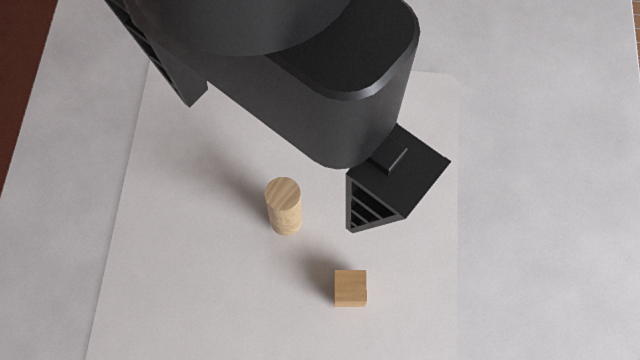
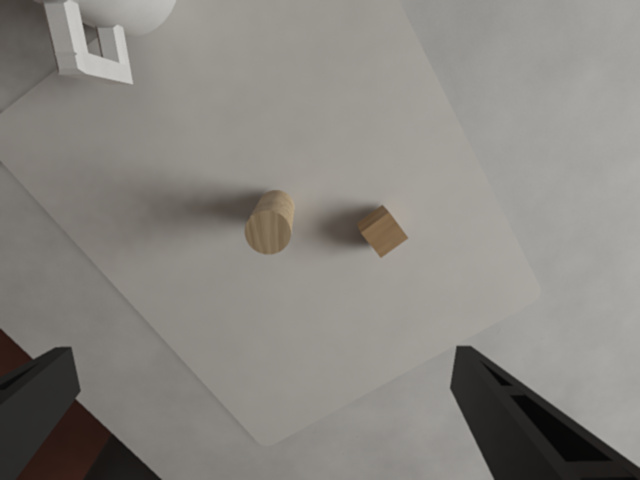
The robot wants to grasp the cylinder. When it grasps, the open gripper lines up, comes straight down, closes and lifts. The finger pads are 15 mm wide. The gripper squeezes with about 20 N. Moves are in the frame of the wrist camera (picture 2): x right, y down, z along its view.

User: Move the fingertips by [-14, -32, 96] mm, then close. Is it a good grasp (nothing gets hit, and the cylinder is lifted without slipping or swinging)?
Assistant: Yes

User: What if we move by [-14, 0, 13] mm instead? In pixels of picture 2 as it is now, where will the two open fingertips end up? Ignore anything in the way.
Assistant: [58, 355] and [395, 353]

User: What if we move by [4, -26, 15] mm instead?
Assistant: [119, 271] and [449, 273]
